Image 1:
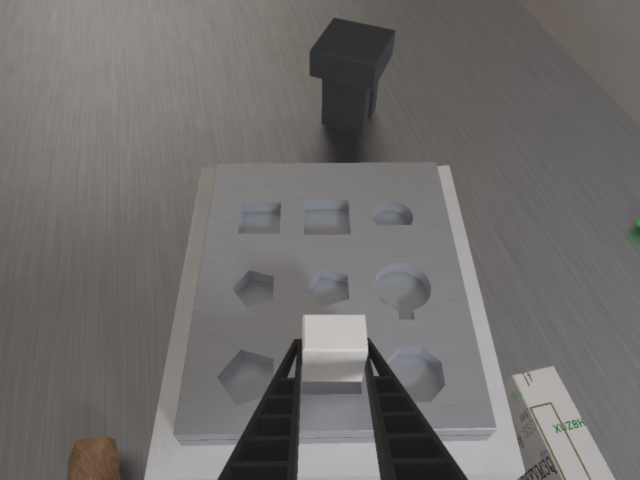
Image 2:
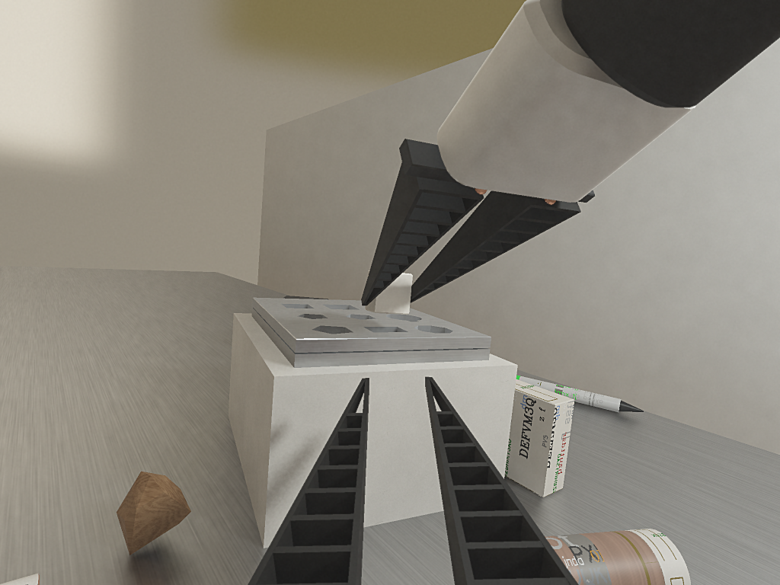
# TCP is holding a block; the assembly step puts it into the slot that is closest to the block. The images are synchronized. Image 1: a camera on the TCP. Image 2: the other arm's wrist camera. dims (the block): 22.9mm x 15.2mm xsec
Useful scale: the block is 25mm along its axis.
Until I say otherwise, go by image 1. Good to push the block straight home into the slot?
Not yet. Tilt the block's upper end 3 deg toward the camera, pivoting on its lower end. Then slide it straight in.
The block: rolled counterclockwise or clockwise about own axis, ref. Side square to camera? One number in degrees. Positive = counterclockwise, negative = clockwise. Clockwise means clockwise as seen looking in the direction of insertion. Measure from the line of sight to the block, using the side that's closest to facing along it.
8
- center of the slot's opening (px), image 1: (331, 375)
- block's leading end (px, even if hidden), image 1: (331, 364)
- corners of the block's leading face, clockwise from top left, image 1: (304, 348), (356, 348), (359, 380), (304, 380)
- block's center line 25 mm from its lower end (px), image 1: (334, 331)
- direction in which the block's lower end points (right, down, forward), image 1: [-0.04, 0.65, 0.76]
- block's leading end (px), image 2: (386, 312)
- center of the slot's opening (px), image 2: (385, 329)
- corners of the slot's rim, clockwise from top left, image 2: (363, 326), (397, 326), (408, 332), (373, 332)
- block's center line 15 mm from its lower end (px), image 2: (389, 288)
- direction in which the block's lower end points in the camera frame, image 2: [-0.09, 0.99, 0.04]
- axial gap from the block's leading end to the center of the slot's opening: 11 mm
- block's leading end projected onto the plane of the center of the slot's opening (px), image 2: (385, 329)
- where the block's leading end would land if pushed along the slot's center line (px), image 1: (330, 374)
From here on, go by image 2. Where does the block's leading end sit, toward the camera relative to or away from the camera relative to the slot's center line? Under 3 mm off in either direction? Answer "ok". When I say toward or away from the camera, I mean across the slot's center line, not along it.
ok
